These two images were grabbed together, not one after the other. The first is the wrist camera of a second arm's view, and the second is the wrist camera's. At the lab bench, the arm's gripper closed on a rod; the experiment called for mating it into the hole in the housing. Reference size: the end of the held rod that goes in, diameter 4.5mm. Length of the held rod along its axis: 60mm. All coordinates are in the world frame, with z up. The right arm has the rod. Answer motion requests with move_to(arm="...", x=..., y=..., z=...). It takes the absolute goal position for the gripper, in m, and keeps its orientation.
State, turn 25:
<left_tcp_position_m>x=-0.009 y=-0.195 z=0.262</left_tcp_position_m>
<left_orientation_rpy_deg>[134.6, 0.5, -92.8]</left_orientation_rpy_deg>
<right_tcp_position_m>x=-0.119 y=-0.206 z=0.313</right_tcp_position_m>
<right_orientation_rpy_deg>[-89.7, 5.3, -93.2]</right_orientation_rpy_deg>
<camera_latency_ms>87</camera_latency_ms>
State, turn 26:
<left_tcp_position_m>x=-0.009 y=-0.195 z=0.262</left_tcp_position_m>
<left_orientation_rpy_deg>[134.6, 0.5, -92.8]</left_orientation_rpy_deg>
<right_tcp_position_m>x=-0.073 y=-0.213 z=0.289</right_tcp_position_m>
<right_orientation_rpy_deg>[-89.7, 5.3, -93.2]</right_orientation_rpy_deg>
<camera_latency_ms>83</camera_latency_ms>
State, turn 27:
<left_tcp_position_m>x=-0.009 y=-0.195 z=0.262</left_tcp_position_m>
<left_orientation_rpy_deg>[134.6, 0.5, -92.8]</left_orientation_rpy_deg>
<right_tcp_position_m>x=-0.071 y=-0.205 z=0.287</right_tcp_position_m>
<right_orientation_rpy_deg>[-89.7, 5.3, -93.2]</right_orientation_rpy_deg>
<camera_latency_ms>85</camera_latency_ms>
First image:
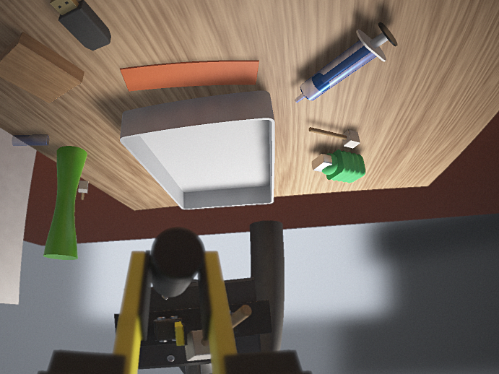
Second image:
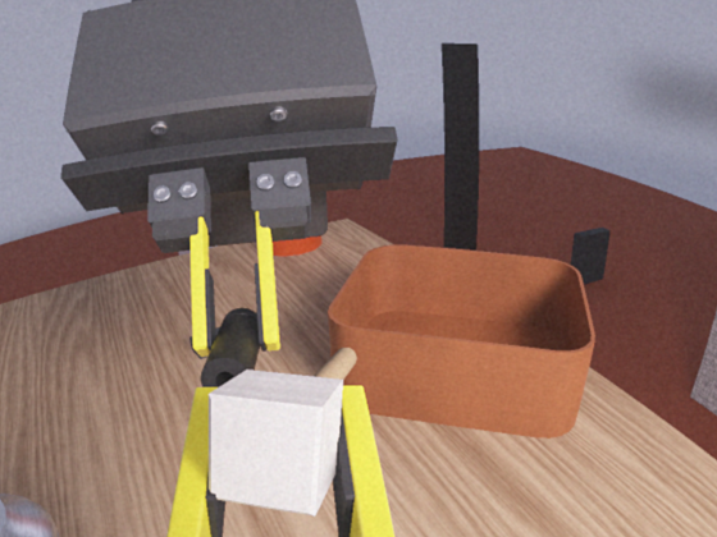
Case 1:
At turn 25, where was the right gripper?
x=-0.119 y=-0.206 z=0.313

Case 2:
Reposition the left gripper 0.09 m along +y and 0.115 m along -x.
move_to(arm="left", x=-0.124, y=-0.105, z=0.262)
